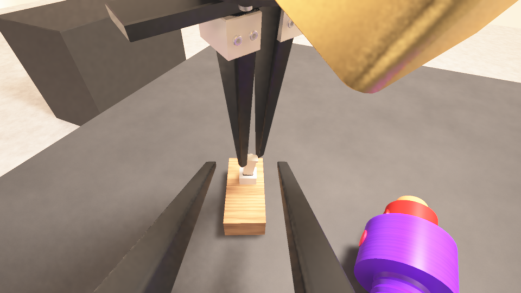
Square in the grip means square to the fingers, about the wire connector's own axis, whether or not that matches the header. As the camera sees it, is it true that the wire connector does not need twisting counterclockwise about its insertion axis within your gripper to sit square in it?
No
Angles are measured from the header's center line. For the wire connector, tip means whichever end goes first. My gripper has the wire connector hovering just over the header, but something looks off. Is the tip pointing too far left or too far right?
Too far left.
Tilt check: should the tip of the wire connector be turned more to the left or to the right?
right
